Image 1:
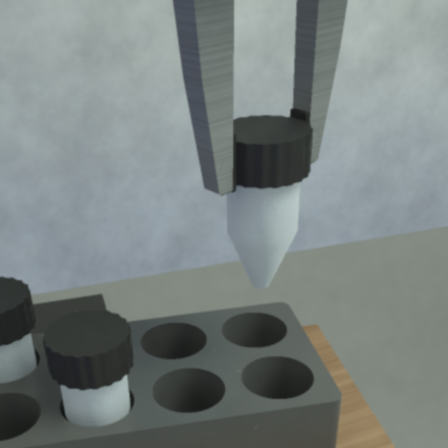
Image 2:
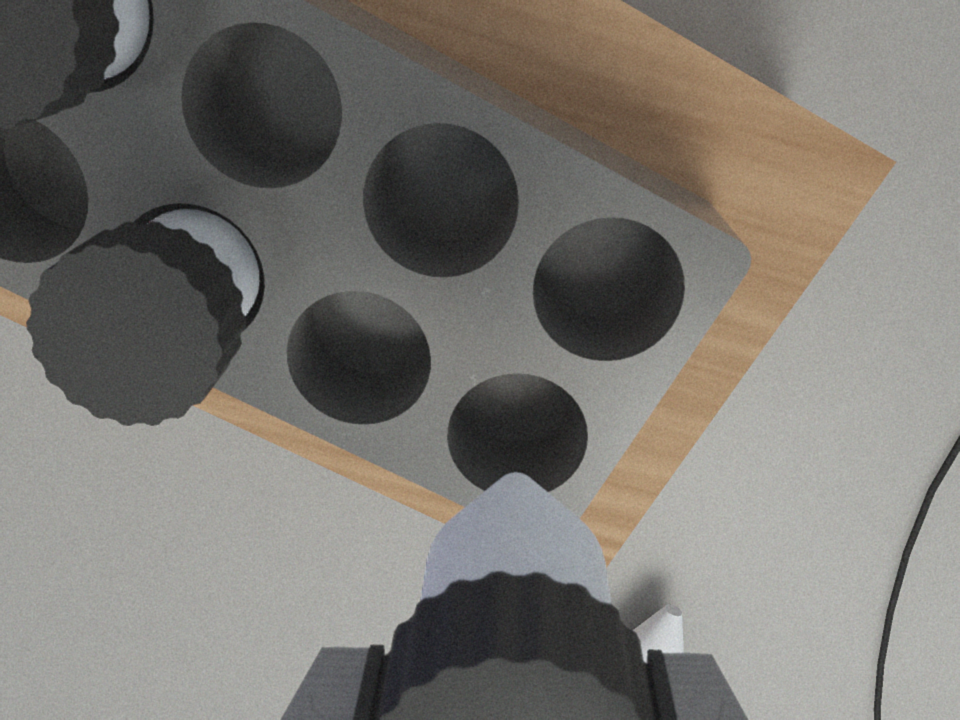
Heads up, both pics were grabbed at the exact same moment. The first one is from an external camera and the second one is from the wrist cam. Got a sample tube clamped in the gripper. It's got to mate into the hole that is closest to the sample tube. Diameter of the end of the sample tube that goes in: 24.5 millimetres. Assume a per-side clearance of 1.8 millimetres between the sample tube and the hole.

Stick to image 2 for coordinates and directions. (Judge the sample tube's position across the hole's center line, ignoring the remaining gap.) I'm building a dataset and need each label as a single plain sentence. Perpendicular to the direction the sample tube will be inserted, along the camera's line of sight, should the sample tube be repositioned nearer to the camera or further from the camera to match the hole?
It should be repositioned further from the camera.
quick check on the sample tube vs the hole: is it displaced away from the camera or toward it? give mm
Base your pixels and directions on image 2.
toward the camera, 10 mm
